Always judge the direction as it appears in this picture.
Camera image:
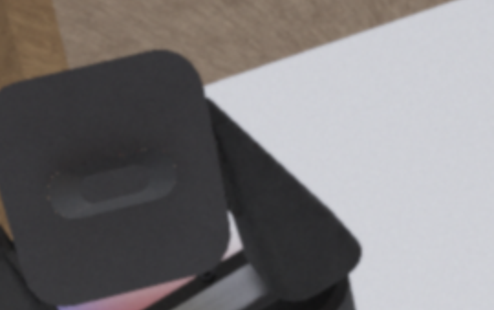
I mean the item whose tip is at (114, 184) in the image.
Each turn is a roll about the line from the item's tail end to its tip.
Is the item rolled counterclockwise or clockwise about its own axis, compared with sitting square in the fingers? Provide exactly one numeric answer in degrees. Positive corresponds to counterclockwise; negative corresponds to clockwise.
-17
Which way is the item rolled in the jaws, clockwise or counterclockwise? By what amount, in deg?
17° clockwise
